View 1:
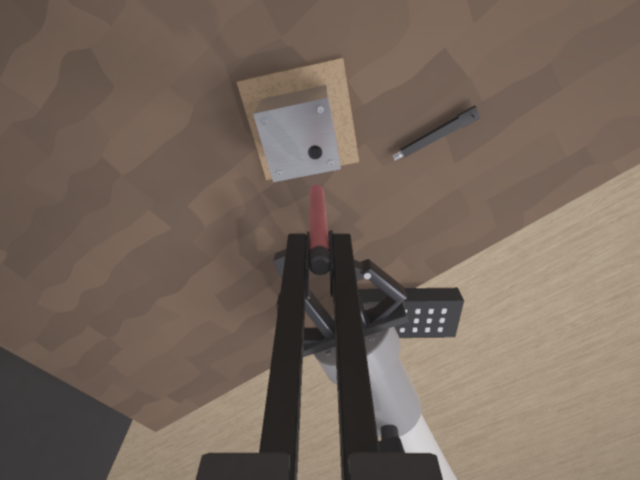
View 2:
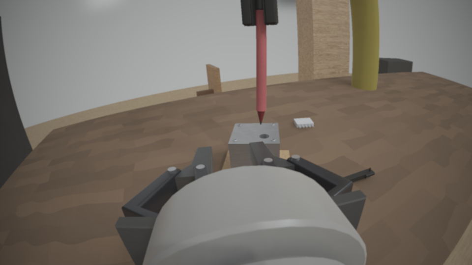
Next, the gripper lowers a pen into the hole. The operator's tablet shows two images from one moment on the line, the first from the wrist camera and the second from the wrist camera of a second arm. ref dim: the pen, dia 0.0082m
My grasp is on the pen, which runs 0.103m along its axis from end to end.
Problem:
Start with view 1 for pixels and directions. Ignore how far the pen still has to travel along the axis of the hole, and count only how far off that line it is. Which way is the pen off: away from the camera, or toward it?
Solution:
away
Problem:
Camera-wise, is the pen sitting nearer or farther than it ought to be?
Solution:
farther
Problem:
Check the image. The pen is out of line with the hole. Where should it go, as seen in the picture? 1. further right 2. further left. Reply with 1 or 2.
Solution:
2
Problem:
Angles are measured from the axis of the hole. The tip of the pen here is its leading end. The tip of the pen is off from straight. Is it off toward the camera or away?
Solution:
away
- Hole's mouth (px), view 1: [315, 152]
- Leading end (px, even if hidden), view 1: [316, 185]
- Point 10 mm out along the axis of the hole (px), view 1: [314, 158]
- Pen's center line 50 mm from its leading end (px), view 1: [317, 214]
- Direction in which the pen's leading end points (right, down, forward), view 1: [-0.02, -0.43, 0.90]
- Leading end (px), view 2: [260, 124]
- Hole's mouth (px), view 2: [264, 136]
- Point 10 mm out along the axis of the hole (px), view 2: [263, 126]
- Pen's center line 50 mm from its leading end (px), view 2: [261, 63]
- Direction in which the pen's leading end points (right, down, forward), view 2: [0.01, 0.95, 0.32]
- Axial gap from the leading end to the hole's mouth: 18.1 mm
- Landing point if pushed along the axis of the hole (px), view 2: [261, 143]
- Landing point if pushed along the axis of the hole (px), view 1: [316, 173]
